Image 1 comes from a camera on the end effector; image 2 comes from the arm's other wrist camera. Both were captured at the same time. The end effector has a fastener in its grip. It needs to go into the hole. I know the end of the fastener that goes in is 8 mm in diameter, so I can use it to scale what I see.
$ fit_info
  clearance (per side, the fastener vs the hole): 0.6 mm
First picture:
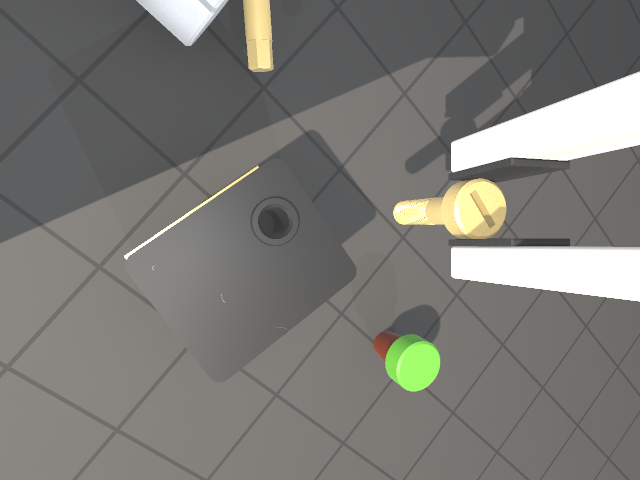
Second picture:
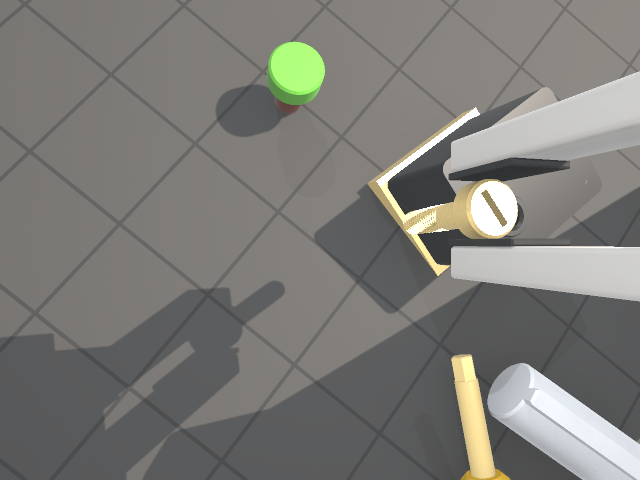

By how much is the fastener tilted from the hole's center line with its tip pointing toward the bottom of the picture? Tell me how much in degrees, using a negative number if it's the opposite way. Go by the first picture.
-3
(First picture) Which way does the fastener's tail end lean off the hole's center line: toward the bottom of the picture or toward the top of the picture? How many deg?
Down, 3°
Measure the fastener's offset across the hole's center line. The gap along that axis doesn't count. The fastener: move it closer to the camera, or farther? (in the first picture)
Closer
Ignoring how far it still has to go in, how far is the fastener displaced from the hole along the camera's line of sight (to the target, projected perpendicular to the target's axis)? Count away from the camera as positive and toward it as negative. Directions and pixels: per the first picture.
+42.6 mm
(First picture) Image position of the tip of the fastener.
[403, 212]
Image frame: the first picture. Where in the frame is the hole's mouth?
[275, 221]
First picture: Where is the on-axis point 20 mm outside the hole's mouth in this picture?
[290, 218]
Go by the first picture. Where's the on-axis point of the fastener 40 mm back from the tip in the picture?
[478, 209]
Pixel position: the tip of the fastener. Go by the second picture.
[412, 223]
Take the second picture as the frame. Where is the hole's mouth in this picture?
[511, 215]
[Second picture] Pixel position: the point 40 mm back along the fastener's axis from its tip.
[490, 209]
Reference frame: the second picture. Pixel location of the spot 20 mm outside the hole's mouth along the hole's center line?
[553, 212]
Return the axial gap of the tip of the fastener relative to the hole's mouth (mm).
3.8 mm
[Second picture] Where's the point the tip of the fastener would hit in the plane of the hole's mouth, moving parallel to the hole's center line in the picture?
[407, 223]
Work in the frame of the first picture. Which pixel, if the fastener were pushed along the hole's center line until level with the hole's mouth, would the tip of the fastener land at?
[398, 213]
